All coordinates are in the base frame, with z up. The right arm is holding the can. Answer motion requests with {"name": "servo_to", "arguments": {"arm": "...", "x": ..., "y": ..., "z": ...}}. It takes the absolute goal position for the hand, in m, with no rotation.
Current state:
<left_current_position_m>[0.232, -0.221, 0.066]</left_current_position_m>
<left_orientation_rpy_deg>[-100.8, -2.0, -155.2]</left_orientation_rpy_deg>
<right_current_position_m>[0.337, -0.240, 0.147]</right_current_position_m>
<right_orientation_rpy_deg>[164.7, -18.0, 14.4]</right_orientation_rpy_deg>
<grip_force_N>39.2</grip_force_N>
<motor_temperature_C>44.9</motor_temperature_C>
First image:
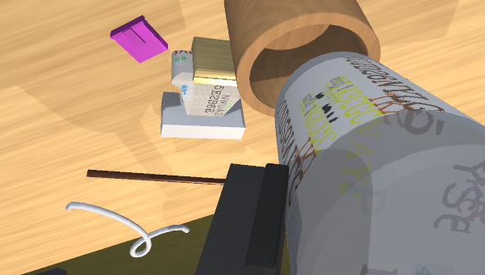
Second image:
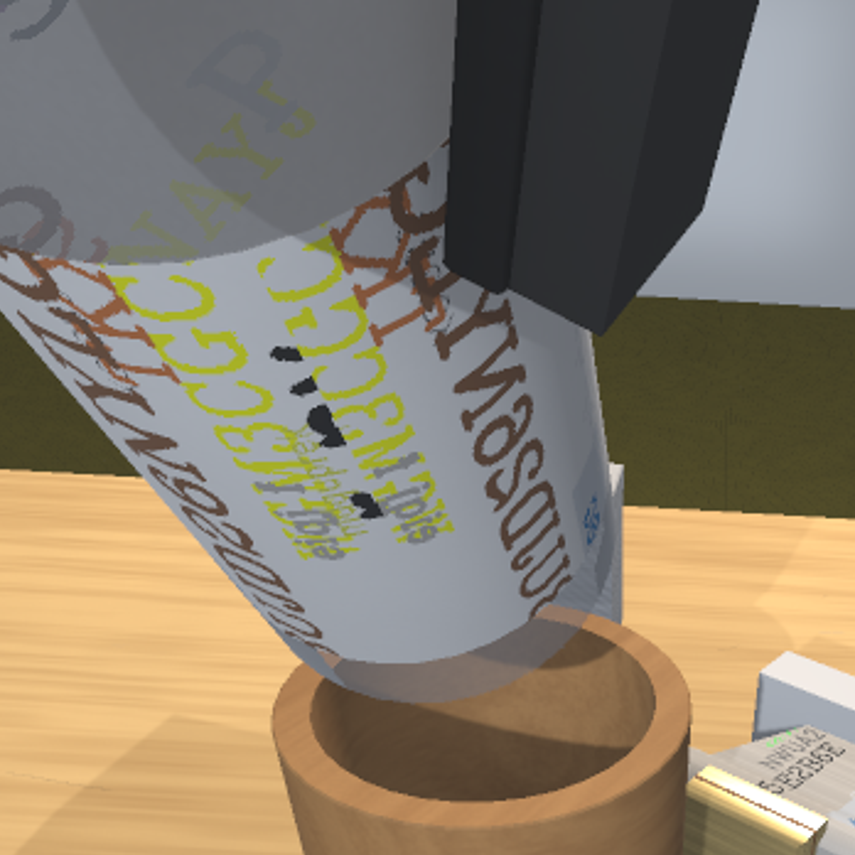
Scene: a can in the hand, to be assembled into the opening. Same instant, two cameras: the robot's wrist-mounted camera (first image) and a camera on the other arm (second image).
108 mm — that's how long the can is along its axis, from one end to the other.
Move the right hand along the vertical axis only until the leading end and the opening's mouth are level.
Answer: {"name": "servo_to", "arguments": {"arm": "right", "x": 0.337, "y": -0.240, "z": 0.118}}
